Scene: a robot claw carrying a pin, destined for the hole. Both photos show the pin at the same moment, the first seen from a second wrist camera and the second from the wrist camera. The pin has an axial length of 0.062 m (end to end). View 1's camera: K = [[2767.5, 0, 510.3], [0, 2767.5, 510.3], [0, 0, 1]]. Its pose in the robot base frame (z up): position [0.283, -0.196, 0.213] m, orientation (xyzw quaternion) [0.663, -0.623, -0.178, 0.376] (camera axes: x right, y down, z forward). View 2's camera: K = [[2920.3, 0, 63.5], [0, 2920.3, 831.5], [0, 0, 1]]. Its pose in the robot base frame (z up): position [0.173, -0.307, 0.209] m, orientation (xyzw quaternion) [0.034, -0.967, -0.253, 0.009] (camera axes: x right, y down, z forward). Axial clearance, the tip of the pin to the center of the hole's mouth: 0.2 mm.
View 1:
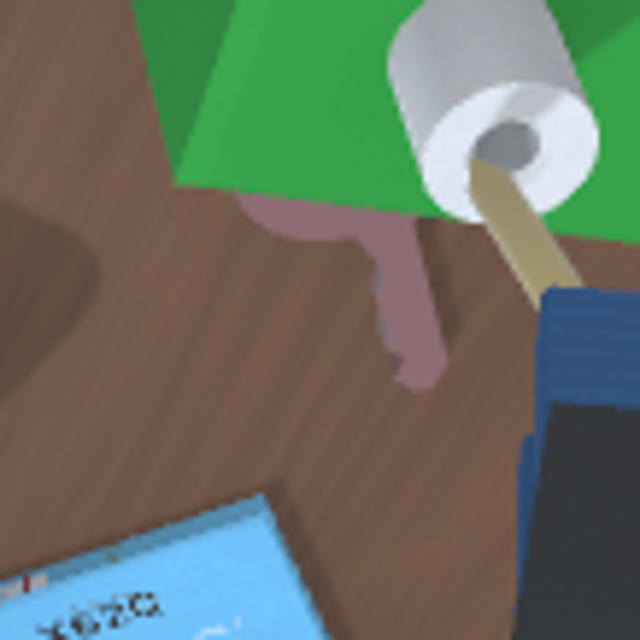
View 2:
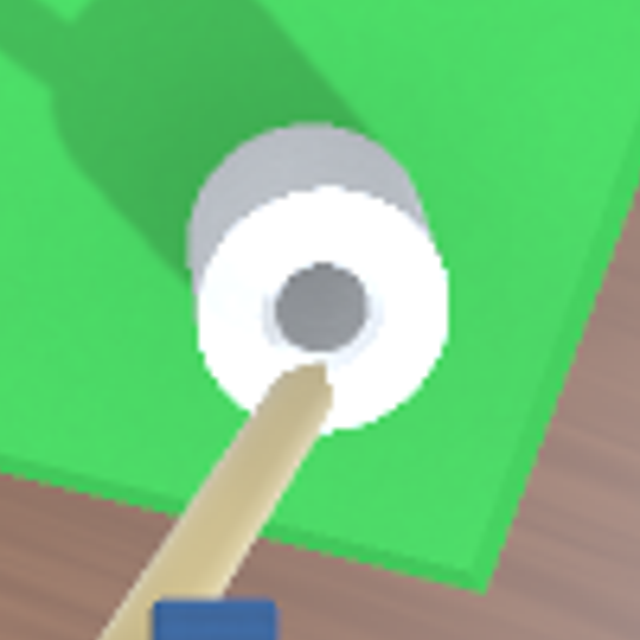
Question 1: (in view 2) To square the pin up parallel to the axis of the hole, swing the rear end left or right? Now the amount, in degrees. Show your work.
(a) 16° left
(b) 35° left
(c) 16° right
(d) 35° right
Tip at (322, 366)
30 mm back along its center line: (185, 579)
If it were straight, that would be at (372, 597)
The difference has a component of 178.6 px left
At about 21.93 px/mm, that's 178.6 / 21.93 = 8.1 mm
Its rear end leans asin(8.1 / 30) = 16° that way, so its tip points right
Final answer: c

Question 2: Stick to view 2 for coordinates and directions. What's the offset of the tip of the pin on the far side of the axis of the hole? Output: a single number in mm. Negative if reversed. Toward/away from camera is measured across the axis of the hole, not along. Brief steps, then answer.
View 2: tip at (322, 366), hole at (322, 313)
View 1: tip at (473, 160), hole at (510, 154)
Let g be the gap along the axis, d the offset away from view 2's camera, and s the offset to the right in view 2
s ≈ -0.7 mm
In view 2 it looks 2.8 mm out along the axis: 0.34 g + 0.94 d + 0.01 s = 2.8
In view 1 it looks -0.6 mm out along the axis: 0.67 g - 0.08 d + 0.74 s = -0.6
Solving: g = 0.2 mm, d = 2.9 mm
Final answer: 2.9

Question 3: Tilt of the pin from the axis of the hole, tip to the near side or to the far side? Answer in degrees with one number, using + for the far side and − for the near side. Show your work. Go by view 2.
Tip at (322, 366)
30 mm back along its center line: (185, 579)
If it were straight, that would be at (372, 597)
The difference has a component of 49.1 px to the near side
At about 19.87 px/mm, that's 49.1 / 19.87 = 2.5 mm
Its rear end leans asin(2.5 / 30) = 5° that way, so its tip points to the far side
Final answer: 5
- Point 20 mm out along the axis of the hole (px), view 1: (576, 335)
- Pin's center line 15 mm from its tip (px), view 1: (526, 243)
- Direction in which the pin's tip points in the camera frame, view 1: [-0.26, -0.49, 0.83]
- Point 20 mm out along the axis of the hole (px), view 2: (354, 452)
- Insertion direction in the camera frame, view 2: [0.00, -0.49, 0.87]
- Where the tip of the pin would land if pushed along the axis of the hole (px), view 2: (321, 364)
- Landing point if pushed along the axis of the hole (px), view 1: (472, 158)

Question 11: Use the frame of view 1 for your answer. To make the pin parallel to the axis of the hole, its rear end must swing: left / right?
Left

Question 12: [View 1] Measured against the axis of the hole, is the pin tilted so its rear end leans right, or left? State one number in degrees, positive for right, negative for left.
6
